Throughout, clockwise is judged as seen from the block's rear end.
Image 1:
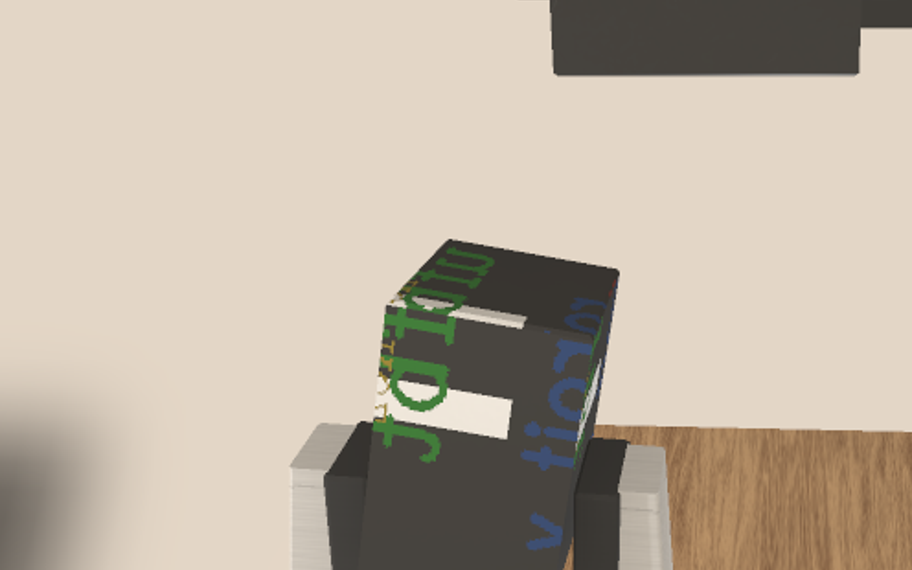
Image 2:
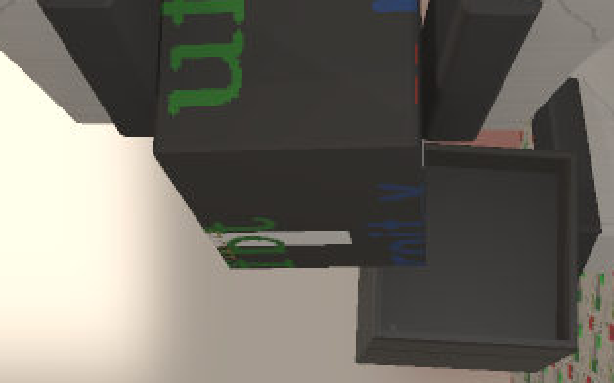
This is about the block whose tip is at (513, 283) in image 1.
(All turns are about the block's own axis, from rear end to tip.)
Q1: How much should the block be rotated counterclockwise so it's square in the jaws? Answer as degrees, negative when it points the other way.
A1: 0
